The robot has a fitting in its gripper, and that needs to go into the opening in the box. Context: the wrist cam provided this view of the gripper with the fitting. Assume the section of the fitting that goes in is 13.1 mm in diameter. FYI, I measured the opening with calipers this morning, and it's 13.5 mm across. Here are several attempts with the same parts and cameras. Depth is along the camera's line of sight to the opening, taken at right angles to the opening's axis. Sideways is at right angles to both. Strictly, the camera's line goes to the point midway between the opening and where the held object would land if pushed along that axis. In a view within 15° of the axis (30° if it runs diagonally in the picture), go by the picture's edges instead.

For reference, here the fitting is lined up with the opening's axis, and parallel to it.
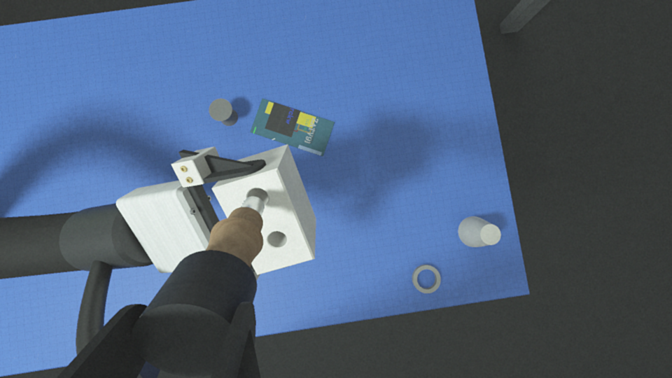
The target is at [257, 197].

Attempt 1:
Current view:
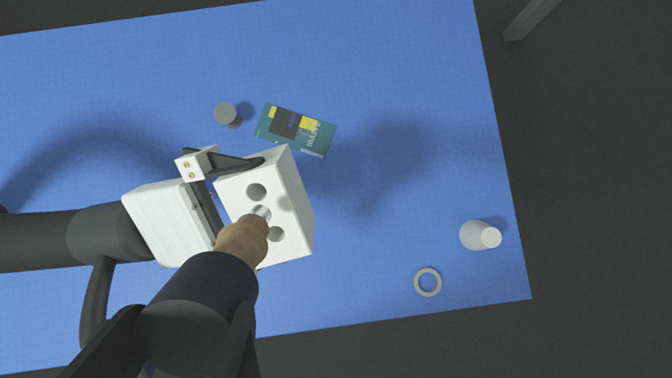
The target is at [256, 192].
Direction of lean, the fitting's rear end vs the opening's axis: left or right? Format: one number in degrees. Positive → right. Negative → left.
-2.5
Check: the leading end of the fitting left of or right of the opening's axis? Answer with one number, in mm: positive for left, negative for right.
-9
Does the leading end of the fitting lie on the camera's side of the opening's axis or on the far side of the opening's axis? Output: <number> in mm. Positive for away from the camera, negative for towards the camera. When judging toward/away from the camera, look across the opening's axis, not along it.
3

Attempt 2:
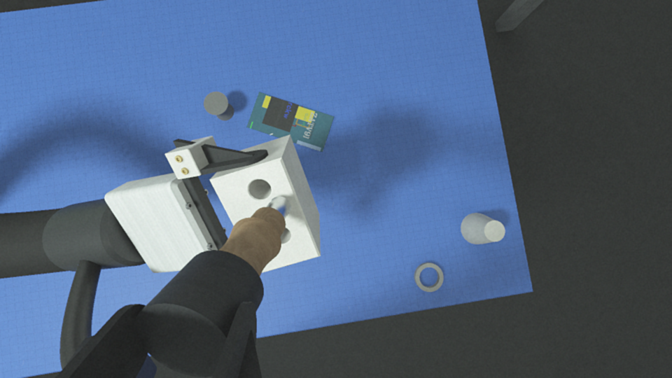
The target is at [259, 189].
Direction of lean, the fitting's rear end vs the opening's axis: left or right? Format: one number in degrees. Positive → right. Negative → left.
-11.2
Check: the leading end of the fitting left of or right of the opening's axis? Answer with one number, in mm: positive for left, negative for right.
-15
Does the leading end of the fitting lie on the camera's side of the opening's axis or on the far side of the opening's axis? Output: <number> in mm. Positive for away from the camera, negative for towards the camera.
5

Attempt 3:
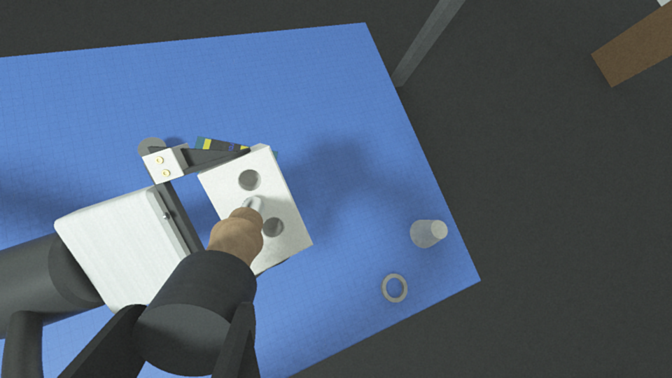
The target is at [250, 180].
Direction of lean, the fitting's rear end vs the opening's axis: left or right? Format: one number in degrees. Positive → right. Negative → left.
-16.9
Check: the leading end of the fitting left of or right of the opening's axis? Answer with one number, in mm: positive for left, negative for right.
-1
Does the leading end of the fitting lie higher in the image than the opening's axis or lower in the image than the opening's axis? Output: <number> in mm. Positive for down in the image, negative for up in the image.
15

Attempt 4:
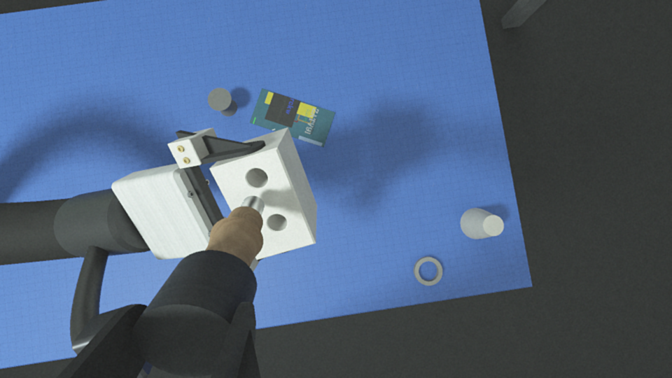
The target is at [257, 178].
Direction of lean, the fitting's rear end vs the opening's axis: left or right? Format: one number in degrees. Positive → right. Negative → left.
0.0
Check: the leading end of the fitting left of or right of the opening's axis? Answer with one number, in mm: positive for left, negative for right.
-6
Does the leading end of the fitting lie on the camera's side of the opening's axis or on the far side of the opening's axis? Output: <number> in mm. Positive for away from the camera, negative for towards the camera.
12

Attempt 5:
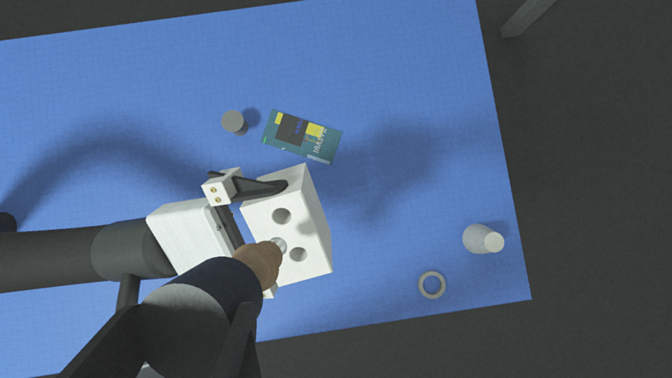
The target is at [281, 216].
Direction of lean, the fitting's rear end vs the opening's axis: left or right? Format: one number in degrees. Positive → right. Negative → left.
-13.4
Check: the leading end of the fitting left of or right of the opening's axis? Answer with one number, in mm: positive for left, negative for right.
-2
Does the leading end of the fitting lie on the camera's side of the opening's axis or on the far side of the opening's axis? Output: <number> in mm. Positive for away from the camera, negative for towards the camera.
8

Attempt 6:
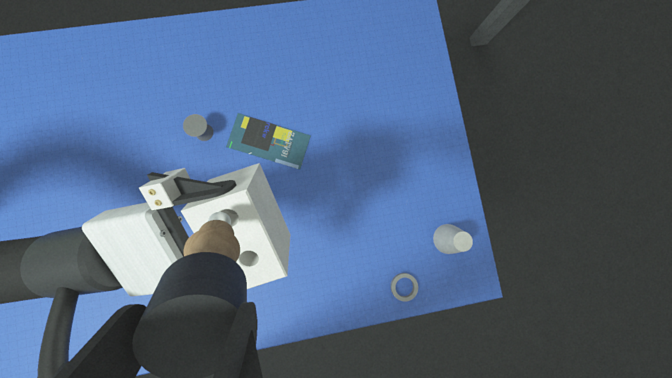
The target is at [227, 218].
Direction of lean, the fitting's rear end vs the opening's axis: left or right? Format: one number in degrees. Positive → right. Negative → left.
6.4
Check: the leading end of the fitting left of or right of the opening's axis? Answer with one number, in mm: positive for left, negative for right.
4
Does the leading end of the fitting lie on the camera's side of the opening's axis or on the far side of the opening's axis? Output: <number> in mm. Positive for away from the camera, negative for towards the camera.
-3

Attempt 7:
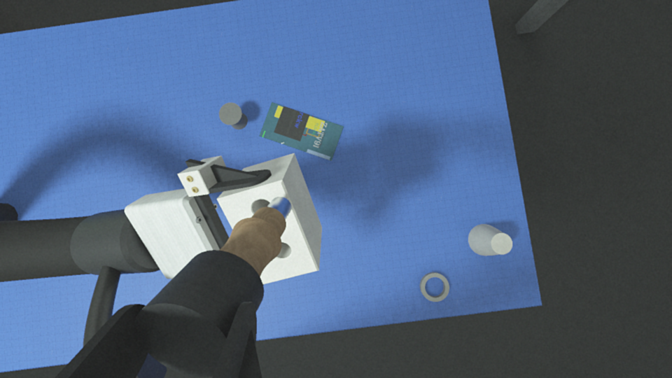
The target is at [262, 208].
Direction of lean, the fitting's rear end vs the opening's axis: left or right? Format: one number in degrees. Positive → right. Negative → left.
-8.2
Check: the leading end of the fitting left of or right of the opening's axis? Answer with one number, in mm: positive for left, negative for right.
-10
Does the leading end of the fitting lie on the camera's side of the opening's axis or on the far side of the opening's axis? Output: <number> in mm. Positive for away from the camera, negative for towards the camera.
-12
